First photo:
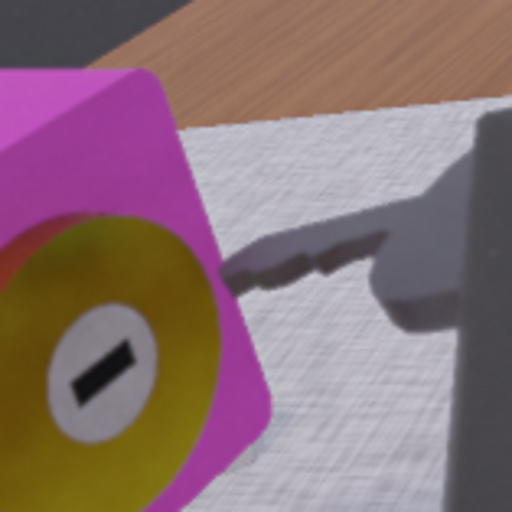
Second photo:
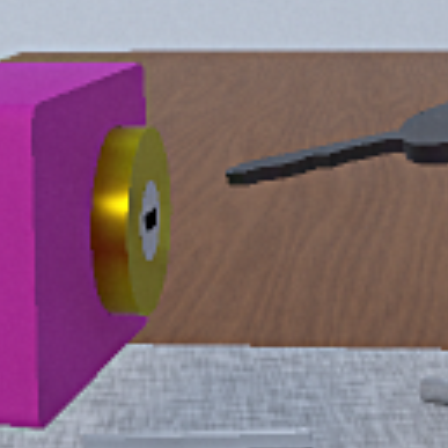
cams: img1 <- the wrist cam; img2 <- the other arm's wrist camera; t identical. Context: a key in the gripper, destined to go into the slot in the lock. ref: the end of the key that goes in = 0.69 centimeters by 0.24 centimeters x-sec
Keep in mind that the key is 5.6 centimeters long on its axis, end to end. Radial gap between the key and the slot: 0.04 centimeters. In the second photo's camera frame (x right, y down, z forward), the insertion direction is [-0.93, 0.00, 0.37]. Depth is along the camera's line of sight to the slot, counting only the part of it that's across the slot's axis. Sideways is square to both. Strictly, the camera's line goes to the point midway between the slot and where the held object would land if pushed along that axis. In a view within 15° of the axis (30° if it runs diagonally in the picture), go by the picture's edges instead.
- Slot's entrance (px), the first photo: (103, 372)
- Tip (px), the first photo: (228, 272)
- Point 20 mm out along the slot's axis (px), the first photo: (236, 398)
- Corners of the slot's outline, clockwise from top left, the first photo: (68, 382), (127, 336), (137, 362), (79, 410)
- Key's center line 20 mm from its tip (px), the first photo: (355, 241)
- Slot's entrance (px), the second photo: (150, 220)
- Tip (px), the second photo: (228, 177)
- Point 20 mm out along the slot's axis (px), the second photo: (274, 226)
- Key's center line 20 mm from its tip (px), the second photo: (348, 152)
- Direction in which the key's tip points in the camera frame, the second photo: [-0.90, 0.24, 0.36]
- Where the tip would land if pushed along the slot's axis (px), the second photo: (163, 175)
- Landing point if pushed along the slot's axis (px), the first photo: (160, 264)

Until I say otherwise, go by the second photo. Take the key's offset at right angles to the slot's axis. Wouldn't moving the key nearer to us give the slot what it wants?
Yes

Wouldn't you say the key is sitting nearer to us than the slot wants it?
No

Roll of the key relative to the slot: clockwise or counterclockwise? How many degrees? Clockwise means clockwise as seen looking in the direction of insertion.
7° counterclockwise

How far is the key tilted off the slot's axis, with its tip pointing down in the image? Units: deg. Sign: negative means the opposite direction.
14

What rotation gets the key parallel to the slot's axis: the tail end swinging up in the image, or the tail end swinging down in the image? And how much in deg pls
14° down
